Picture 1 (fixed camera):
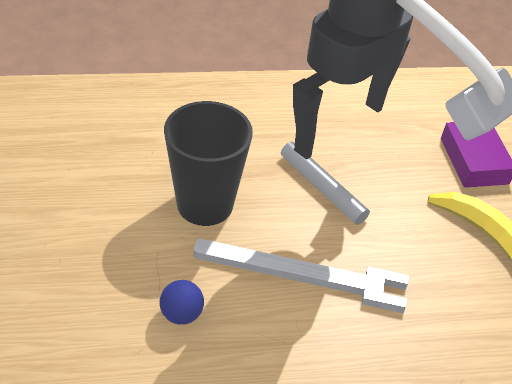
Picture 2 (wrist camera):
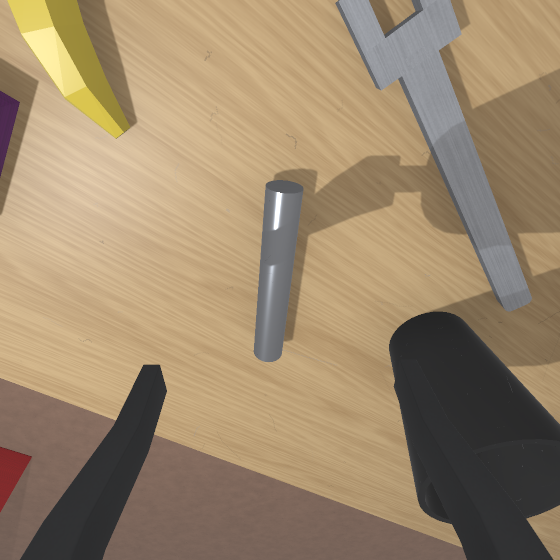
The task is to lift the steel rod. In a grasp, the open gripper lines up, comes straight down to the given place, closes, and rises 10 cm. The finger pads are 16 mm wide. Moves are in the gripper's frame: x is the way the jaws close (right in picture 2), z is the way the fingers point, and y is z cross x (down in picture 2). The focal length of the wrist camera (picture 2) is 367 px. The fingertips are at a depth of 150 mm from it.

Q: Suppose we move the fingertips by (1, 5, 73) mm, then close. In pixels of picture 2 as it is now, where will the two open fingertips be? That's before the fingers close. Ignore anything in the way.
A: (198, 286) and (361, 283)

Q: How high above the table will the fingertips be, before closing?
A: 15 mm

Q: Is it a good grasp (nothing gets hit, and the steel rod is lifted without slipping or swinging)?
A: No.
